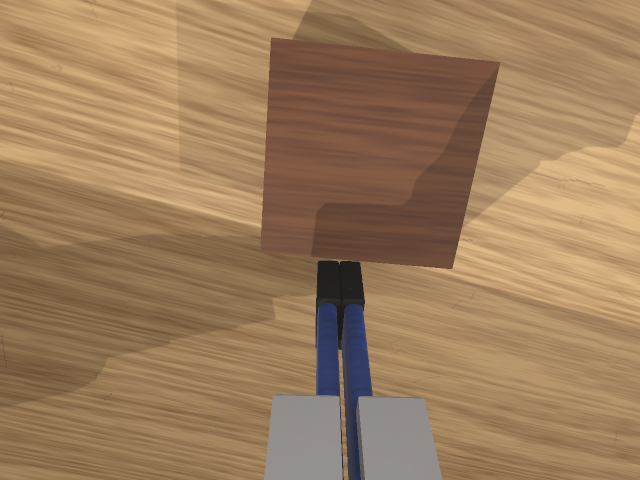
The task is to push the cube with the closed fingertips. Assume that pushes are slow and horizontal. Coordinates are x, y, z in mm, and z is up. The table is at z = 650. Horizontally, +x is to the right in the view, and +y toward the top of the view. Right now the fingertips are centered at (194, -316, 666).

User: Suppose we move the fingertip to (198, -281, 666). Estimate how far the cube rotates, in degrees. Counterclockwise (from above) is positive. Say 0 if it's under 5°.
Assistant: 0

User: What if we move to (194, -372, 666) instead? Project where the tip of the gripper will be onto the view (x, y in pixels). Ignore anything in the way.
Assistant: (335, 402)

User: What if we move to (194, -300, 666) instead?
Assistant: (337, 245)
